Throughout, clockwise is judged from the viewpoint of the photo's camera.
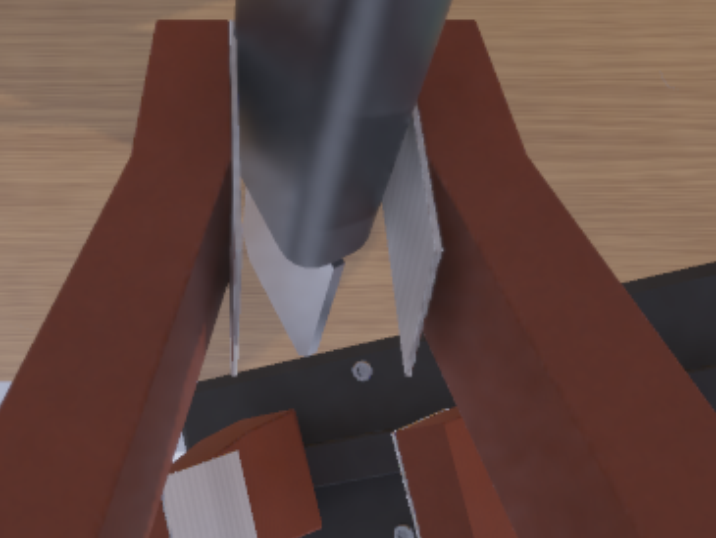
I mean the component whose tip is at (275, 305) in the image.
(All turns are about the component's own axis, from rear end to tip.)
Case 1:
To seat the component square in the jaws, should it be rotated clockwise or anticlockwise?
clockwise
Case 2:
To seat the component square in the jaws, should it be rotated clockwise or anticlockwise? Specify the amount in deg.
25° clockwise
